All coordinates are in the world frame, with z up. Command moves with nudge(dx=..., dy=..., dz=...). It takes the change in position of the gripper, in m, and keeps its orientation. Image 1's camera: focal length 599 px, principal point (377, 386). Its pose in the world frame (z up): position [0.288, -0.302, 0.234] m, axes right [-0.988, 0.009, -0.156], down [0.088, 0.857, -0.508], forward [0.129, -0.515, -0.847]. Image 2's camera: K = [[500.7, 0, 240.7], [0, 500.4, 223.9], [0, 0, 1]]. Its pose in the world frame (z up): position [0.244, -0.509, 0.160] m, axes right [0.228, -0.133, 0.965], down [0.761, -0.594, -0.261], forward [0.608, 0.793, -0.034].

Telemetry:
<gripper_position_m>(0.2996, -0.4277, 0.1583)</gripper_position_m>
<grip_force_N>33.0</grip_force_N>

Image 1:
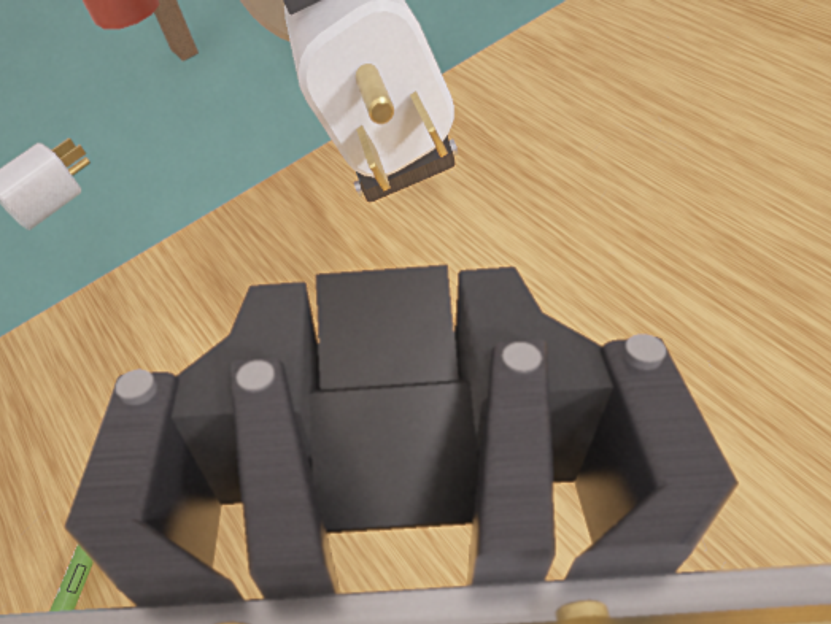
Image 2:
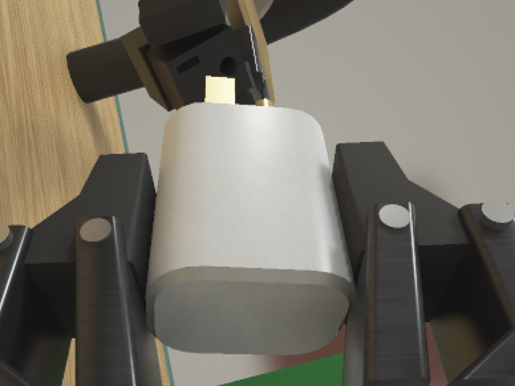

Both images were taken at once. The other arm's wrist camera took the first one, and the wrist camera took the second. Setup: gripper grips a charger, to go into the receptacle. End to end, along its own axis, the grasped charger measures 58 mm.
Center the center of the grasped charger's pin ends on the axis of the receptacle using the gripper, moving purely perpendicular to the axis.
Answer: nudge(dx=0.0037, dy=0.0025, dz=0.0065)
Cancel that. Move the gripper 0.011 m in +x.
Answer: nudge(dx=0.0110, dy=0.0000, dz=0.0000)
